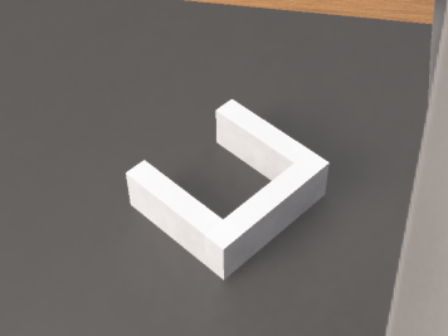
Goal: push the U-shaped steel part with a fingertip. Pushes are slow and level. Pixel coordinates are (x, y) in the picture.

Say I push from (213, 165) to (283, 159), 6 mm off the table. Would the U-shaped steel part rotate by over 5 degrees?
Yes

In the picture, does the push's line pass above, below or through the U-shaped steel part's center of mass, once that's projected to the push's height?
Above it

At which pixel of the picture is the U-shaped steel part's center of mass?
(238, 191)

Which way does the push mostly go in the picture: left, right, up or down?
right
